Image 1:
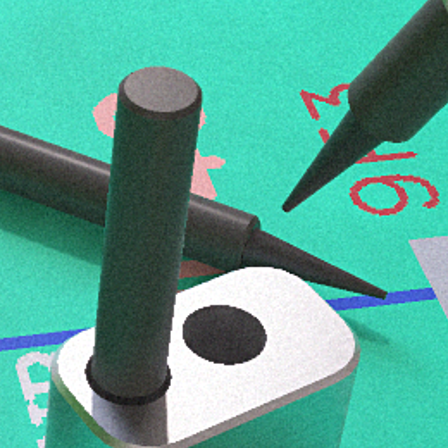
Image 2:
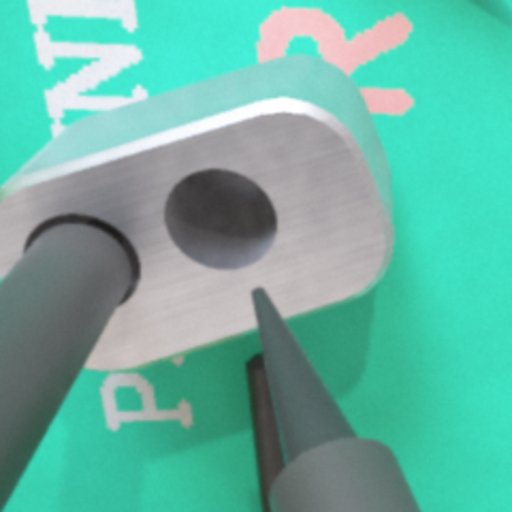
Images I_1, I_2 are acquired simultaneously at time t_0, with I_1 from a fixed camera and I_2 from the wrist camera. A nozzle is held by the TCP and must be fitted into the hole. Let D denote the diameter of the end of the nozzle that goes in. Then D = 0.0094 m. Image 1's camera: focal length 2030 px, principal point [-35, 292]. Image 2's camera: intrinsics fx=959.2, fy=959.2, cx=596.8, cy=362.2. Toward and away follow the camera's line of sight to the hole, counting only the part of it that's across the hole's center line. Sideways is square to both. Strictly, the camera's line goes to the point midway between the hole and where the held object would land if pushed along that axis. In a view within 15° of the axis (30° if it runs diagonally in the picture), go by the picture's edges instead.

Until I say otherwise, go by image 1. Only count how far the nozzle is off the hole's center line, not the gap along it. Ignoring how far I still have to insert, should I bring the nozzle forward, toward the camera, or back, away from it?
I should bring it forward.

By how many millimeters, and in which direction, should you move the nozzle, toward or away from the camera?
4.5 mm toward the camera

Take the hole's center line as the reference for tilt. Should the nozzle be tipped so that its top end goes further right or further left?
left

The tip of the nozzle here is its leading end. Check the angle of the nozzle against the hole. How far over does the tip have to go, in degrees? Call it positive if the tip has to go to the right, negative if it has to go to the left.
+23.6°

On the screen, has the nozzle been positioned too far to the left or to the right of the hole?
It has been positioned too far to the right.

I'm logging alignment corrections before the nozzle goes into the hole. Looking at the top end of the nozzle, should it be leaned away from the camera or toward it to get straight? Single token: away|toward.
away

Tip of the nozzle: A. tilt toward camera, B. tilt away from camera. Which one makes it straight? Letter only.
A
